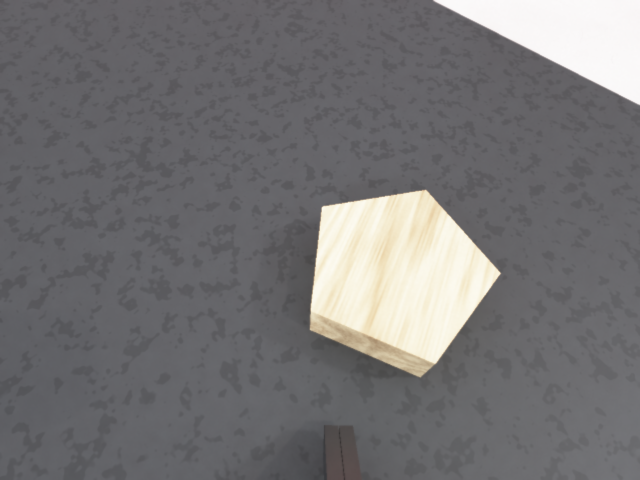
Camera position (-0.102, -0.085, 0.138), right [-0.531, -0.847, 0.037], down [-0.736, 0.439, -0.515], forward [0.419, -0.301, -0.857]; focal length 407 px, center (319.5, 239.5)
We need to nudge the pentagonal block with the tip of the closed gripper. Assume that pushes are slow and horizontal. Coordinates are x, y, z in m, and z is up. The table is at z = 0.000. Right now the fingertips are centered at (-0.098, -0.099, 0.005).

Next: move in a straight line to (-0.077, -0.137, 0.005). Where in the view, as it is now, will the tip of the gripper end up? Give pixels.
(395, 318)

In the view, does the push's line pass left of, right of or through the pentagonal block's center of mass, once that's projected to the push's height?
Right of it

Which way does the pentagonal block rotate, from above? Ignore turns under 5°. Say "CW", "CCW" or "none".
CCW

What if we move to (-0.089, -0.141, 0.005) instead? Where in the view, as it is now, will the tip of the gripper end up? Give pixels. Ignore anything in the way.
(427, 340)

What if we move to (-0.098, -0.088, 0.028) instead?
(304, 459)
